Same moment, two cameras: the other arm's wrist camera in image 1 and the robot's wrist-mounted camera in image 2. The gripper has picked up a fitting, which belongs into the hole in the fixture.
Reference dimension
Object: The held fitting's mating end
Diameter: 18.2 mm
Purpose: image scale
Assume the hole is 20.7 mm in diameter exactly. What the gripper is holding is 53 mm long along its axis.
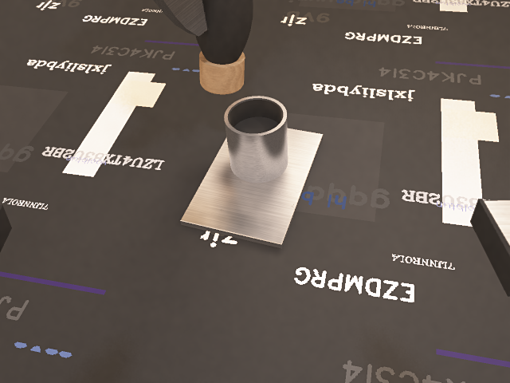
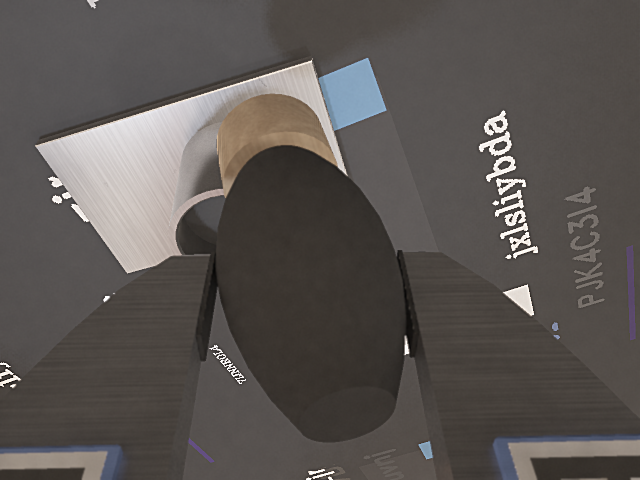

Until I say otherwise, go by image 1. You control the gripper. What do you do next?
Swing the fitting's back end 6° left and 4° closer to the camera, pivoting on its tip. Move the fitting 12.0 mm right and 21.3 mm closer to the camera. Then push it straight in.

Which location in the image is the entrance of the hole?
(255, 115)

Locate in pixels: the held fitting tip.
(221, 83)

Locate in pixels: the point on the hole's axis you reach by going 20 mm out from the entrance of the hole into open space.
(252, 71)

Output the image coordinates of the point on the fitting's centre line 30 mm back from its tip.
(222, 12)

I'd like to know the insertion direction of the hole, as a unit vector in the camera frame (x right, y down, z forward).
[0.06, 0.68, 0.73]

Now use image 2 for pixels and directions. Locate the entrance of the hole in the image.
(231, 239)

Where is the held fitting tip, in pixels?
(269, 139)

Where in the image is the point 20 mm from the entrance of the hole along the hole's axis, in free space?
(227, 315)

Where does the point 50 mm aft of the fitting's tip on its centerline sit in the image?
(340, 390)

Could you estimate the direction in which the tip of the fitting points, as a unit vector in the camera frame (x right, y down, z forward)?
[-0.22, -0.67, 0.71]

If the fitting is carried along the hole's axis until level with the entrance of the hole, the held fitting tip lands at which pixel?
(269, 135)

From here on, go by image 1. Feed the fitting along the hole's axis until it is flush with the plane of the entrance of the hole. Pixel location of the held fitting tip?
(222, 85)

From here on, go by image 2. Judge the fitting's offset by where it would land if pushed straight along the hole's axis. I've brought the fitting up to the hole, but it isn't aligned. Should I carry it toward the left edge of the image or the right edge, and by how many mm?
The left edge, 6.7 mm

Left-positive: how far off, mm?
-6.7 mm

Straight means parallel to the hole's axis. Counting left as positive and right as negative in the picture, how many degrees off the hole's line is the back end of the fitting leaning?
-8°

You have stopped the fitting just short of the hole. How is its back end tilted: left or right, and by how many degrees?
Right, 8°
